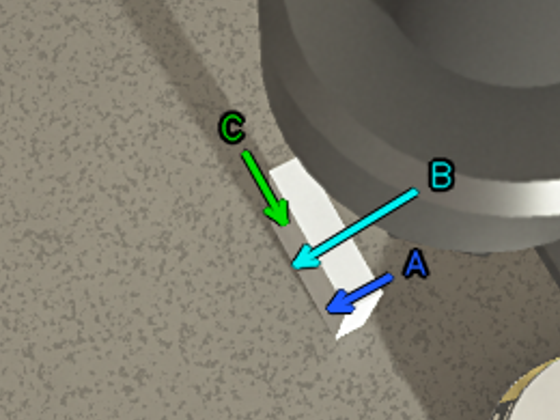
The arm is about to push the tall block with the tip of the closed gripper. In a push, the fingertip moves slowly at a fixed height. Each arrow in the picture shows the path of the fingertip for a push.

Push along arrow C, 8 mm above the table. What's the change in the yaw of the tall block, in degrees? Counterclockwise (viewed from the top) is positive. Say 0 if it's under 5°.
0
